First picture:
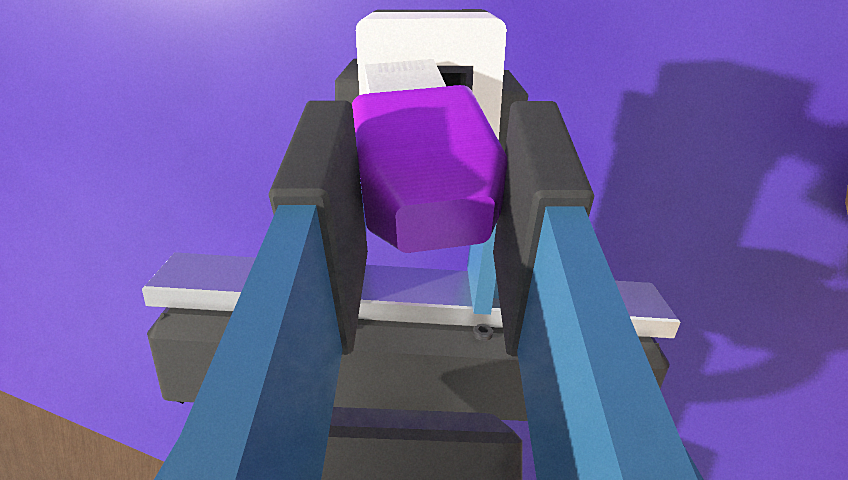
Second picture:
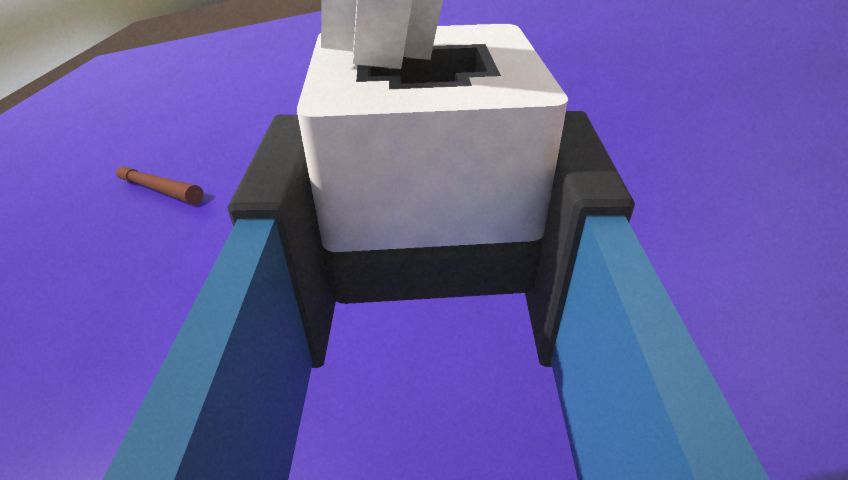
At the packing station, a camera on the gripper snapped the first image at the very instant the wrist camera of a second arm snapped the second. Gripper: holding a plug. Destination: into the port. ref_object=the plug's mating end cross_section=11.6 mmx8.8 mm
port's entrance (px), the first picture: (430, 94)
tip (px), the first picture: (399, 79)
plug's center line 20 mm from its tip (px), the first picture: (418, 140)
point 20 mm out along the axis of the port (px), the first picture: (431, 124)
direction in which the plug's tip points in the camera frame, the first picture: [-0.17, -0.66, 0.73]
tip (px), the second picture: (375, 38)
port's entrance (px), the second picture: (425, 61)
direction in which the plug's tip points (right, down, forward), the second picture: [-0.18, 0.59, 0.79]
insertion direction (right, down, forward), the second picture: [0.02, 0.77, 0.63]
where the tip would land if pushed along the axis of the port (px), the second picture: (377, 54)
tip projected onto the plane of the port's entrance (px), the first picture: (400, 77)
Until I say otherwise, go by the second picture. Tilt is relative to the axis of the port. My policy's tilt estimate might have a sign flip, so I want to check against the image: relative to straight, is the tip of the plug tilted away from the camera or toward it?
The tip is tilted away from the camera.
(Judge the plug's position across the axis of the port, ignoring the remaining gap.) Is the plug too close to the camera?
No.
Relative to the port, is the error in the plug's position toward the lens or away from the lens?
Away from the lens
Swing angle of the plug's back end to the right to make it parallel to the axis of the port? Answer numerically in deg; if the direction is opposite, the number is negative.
-10.3
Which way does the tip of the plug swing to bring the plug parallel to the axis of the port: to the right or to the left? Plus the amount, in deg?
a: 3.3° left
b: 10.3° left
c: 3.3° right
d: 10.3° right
d
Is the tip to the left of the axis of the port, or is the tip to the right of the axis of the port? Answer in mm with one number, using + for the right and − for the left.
-5.3
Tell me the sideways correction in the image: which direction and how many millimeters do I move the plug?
Right, 5.3 mm
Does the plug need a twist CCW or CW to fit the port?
It needs a 1.7° twist CW.
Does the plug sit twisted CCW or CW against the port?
It sits twisted 1.7° CCW.
